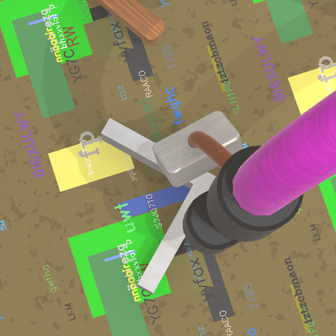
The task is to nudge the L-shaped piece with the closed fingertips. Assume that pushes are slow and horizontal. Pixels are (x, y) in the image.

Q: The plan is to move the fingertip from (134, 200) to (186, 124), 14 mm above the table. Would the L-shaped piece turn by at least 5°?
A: Yes
